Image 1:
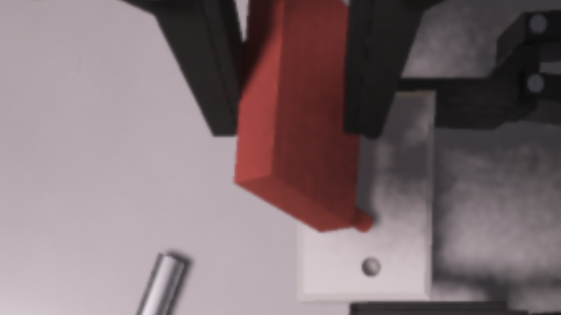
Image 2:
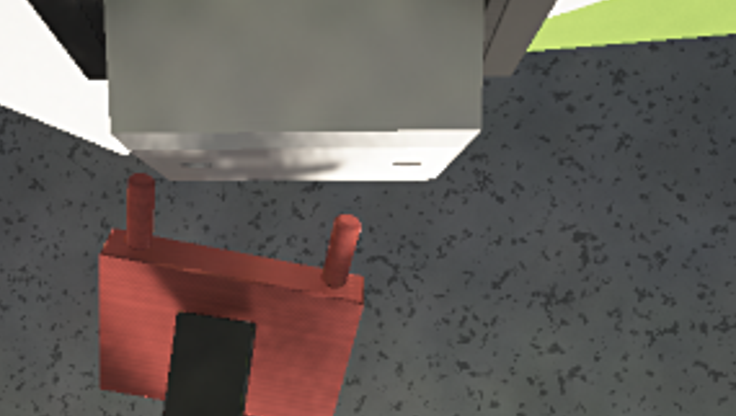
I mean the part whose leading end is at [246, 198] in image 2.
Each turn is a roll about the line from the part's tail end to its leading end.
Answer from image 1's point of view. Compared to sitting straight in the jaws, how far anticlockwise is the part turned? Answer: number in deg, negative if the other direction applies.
-4.8

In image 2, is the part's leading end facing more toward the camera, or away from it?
toward

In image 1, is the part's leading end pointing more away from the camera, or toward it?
away

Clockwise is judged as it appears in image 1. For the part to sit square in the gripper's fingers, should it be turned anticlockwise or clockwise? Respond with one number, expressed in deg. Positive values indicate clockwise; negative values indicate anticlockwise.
-4.8

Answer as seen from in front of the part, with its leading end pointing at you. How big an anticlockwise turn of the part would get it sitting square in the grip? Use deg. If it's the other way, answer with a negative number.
-4.8
